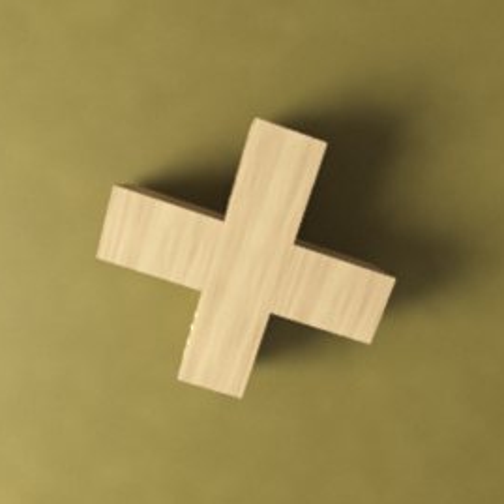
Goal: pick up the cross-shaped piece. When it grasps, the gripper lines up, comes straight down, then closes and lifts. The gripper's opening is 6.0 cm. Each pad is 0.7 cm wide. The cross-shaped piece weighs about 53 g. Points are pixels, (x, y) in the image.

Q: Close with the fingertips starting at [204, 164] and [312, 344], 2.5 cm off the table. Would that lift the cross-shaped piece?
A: Yes.
